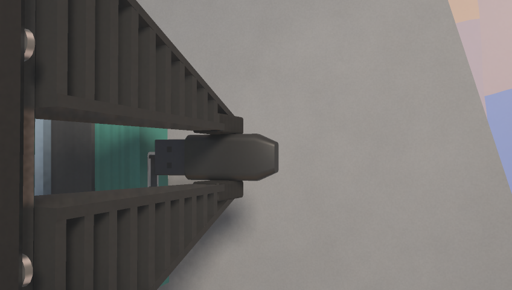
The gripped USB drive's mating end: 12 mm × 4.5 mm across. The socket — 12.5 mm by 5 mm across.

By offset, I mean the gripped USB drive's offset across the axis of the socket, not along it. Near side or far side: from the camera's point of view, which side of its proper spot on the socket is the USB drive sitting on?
Near side
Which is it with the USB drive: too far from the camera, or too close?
Too close to the camera, 2 mm.
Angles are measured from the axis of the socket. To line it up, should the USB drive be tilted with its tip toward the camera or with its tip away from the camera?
Tilt it 2° with its tip away from the camera.
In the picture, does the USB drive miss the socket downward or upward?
It misses upward in the picture.
